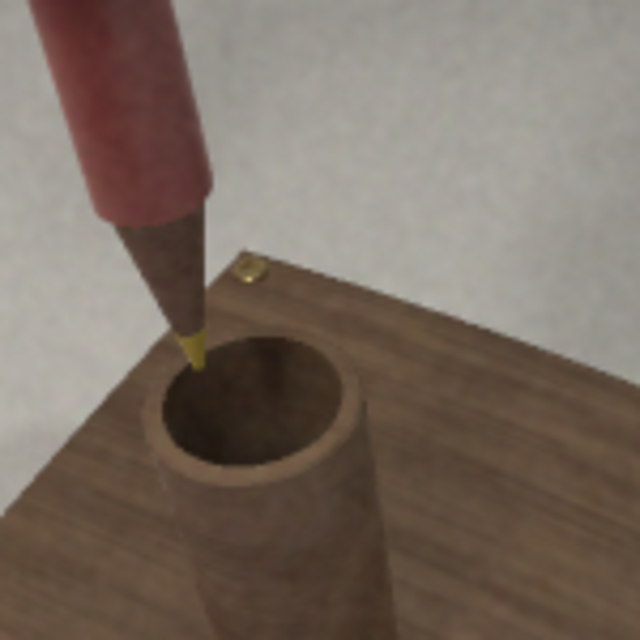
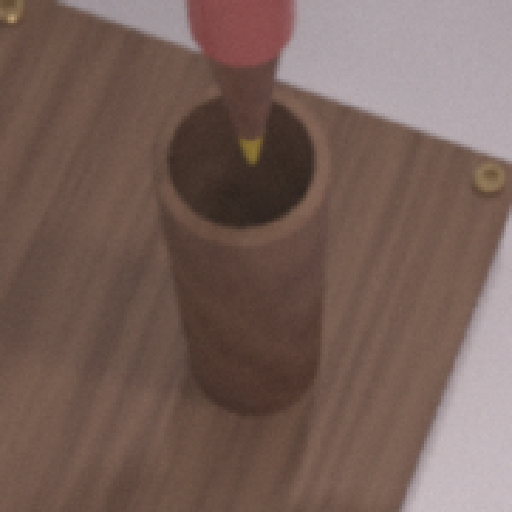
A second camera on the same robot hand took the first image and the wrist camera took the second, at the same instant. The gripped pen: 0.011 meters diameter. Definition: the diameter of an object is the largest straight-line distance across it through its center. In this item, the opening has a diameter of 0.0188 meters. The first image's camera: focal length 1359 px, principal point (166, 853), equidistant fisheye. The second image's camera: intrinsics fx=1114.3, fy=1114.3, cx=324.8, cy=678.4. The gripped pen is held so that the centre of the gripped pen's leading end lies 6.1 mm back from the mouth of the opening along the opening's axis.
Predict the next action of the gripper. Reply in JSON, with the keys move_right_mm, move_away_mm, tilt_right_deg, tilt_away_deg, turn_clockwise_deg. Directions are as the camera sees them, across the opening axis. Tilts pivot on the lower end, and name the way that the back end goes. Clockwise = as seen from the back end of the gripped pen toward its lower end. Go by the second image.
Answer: {"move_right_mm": -1.3, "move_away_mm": 4.1, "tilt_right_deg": 1, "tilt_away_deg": -1, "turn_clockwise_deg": 0}
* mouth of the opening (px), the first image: (251, 399)
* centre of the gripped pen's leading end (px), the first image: (198, 366)
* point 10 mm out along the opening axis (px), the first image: (234, 329)
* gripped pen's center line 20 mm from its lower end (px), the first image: (157, 209)
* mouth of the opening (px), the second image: (241, 160)
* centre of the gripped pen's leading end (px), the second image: (252, 159)
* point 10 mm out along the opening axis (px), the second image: (238, 107)
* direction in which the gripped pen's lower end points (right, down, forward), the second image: [-0.02, 0.17, 0.98]
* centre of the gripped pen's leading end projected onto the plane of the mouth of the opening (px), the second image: (253, 189)
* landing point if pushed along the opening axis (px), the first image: (210, 407)
